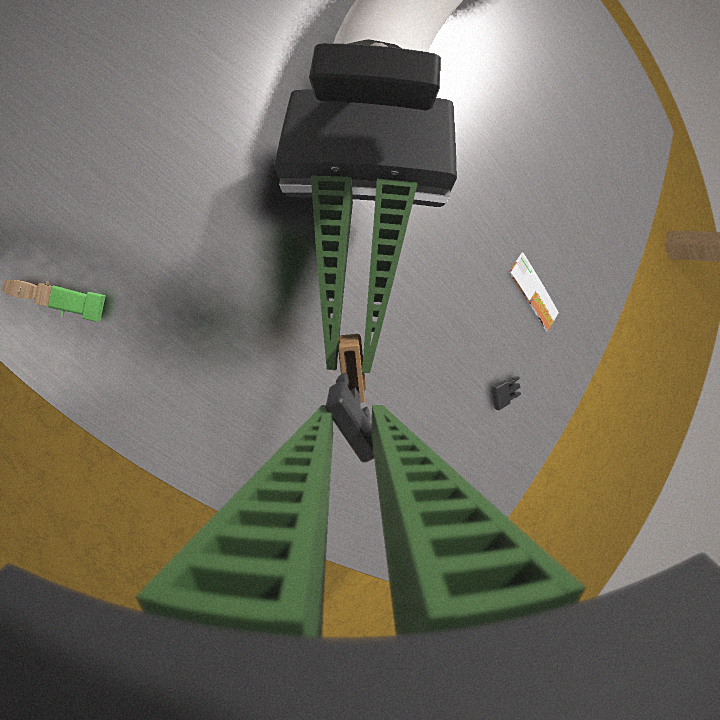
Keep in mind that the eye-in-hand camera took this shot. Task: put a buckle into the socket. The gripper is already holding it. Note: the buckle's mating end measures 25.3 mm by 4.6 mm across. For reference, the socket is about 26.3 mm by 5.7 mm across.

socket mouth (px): (352,375)
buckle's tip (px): (353,393)
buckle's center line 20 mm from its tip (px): (353,410)
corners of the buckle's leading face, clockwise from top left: (337,376), (345,372), (369,410), (361,414)
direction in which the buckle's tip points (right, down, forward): [0.00, -0.30, 0.96]
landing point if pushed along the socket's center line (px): (353,384)

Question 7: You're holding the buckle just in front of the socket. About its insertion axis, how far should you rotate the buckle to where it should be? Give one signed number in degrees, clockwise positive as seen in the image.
+24°

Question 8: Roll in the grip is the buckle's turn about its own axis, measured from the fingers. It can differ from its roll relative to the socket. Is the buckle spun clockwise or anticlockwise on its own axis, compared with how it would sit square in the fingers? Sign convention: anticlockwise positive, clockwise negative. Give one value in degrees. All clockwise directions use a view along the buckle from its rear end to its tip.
31

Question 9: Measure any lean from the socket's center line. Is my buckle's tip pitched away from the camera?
No.

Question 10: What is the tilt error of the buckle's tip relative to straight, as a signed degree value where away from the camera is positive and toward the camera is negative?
-2°

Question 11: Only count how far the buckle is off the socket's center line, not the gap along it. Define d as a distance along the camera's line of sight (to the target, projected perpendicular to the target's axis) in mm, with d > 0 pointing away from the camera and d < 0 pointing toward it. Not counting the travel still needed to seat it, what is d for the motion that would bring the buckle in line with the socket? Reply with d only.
-4.7

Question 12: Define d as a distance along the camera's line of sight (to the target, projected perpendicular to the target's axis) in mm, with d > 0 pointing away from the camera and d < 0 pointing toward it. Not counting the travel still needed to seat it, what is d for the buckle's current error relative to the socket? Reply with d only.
4.7
